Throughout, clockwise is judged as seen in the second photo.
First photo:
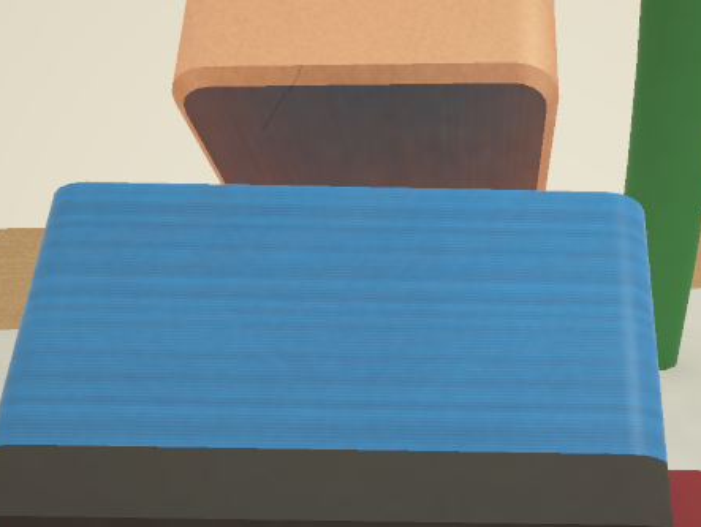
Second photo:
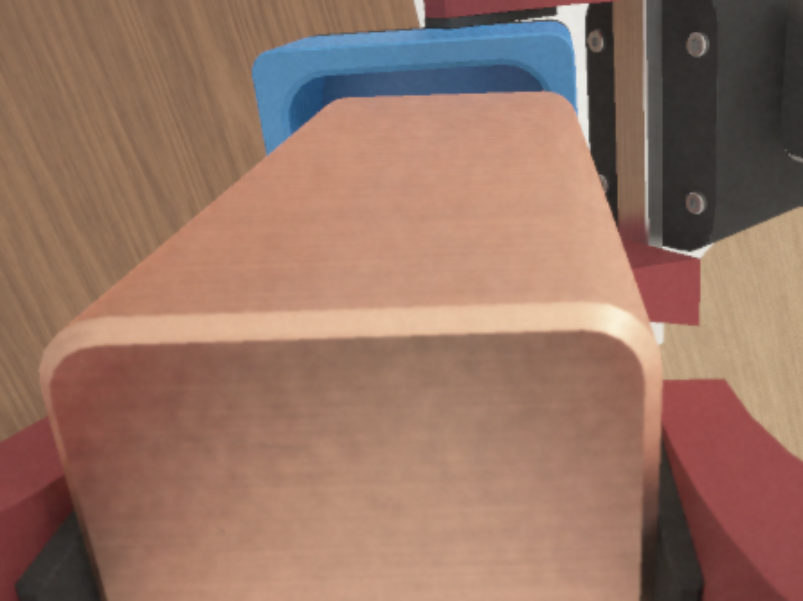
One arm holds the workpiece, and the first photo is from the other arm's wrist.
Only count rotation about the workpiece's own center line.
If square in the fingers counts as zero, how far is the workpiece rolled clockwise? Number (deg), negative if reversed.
-2
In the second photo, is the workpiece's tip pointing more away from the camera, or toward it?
Away
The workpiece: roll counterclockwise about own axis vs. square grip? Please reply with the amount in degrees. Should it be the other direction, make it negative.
2
